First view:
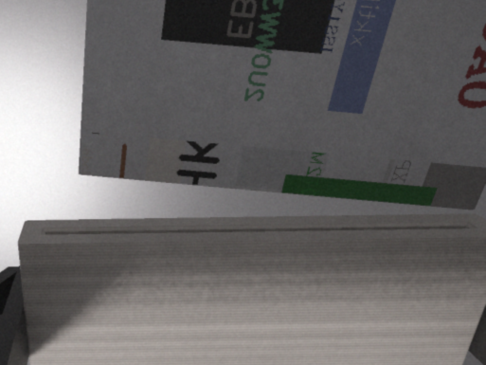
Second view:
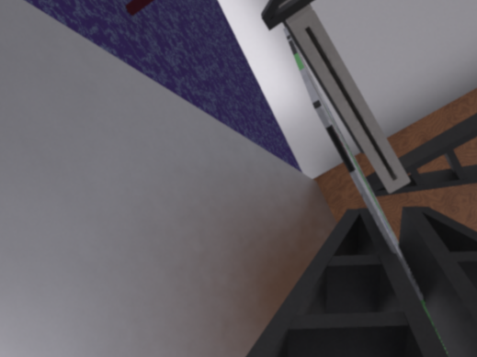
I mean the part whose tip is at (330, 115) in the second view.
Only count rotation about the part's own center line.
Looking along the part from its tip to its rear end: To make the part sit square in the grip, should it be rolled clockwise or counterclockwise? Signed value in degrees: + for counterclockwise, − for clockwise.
28

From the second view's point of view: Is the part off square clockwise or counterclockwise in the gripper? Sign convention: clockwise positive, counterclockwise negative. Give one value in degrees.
-28

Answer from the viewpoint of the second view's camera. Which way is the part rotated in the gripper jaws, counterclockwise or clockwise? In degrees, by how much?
28 degrees counterclockwise

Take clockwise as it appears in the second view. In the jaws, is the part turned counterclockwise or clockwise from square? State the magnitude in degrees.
28 degrees counterclockwise
